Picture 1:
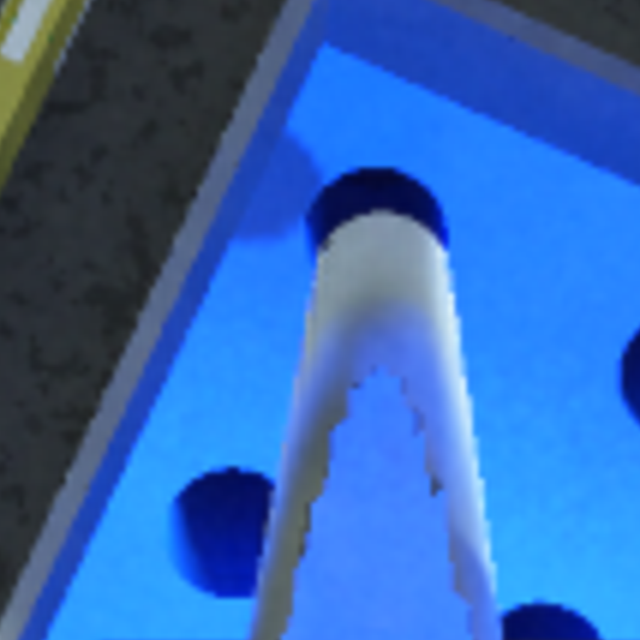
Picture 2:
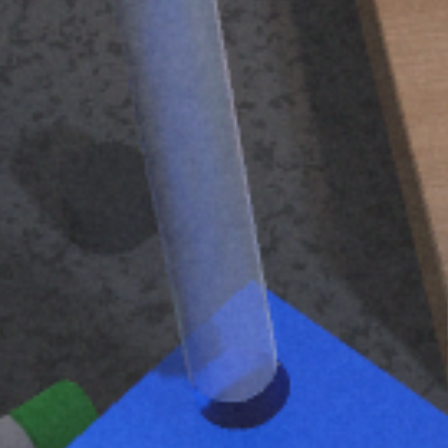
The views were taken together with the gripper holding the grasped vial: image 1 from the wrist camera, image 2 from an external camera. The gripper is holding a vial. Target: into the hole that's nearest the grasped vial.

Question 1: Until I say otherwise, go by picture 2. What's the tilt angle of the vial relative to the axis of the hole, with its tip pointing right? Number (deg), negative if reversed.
-2
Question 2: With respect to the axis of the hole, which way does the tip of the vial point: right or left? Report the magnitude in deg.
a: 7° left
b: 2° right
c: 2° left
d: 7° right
c
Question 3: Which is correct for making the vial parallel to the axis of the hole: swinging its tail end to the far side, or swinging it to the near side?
Near side
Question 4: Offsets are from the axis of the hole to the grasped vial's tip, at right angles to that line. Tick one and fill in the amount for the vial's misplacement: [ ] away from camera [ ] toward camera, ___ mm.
Toward camera, 1.9 mm
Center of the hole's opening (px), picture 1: (375, 236)
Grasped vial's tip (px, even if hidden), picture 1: (382, 278)
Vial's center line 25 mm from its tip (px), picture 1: (380, 347)
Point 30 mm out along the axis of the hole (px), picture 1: (376, 343)
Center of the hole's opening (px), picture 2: (241, 388)
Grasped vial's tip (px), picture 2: (233, 370)
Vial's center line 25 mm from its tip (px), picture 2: (208, 238)
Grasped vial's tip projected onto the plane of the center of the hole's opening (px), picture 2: (240, 401)
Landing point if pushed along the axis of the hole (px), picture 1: (381, 256)
